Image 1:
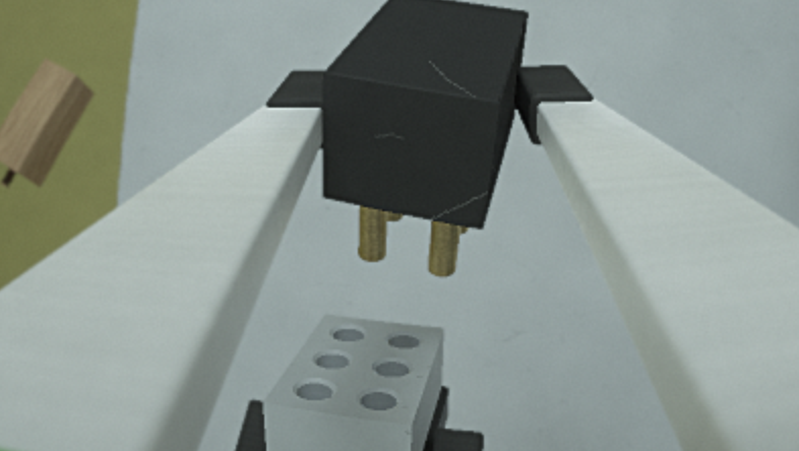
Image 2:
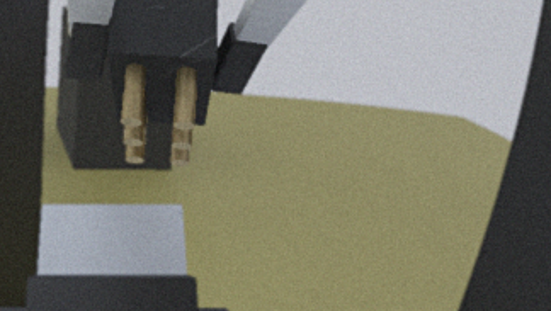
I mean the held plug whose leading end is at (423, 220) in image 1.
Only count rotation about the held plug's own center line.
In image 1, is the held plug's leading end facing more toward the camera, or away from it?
Away
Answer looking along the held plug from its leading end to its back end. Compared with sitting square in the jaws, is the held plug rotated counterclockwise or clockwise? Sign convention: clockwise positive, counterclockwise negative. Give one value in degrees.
-14
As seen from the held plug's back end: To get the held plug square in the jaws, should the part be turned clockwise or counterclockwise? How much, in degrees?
14° counterclockwise
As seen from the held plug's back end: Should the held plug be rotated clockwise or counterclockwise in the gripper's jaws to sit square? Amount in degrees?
14° counterclockwise
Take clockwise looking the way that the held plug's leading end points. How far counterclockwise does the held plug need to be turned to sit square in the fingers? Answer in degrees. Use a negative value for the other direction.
14
